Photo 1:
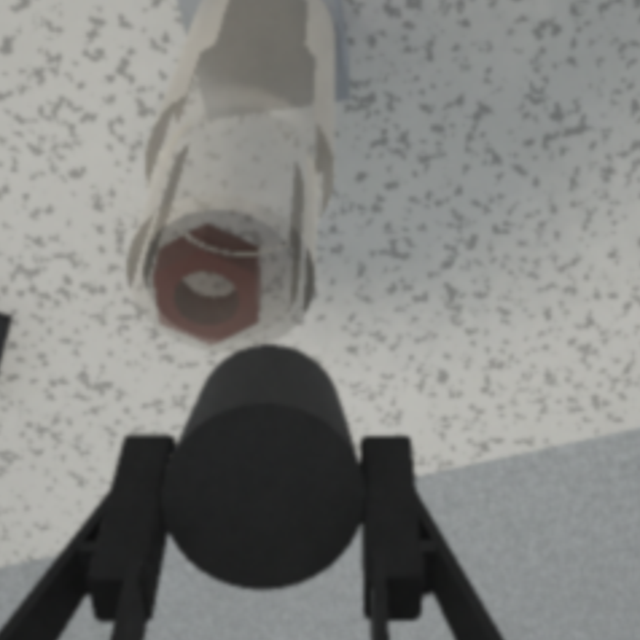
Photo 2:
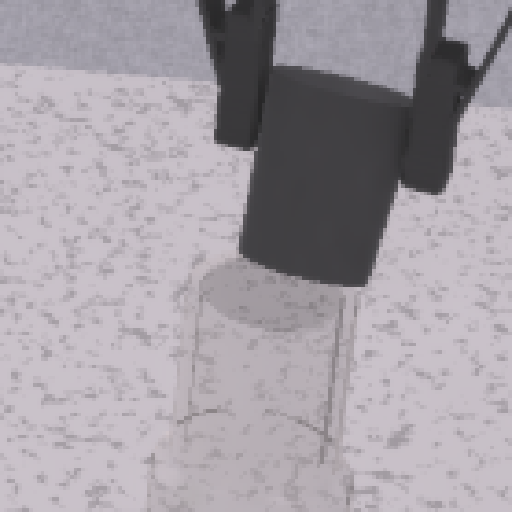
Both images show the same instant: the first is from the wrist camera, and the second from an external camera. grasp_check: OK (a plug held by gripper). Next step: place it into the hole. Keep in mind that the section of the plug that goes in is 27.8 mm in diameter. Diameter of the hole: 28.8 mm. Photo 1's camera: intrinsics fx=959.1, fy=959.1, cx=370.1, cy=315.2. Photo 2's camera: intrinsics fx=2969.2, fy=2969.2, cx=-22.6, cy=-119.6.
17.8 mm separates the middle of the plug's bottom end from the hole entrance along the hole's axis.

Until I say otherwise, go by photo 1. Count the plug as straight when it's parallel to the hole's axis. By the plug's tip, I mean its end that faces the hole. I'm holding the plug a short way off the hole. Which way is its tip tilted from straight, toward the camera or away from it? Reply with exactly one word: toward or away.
away
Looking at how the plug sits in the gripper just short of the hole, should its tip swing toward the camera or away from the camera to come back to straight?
Its tip should swing 20.4° toward the camera.
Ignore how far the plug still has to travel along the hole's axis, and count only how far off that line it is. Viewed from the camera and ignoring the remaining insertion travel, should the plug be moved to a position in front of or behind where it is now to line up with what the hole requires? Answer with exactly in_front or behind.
in_front
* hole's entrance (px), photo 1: [221, 277]
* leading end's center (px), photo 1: [269, 412]
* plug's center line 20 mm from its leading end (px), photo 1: [266, 456]
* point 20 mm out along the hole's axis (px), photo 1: [210, 342]
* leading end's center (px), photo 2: [303, 266]
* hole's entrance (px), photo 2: [272, 292]
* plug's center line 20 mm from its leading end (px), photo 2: [327, 165]
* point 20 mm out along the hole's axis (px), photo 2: [282, 205]
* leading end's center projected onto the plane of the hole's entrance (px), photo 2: [293, 345]
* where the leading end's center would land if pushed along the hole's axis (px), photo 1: [274, 352]
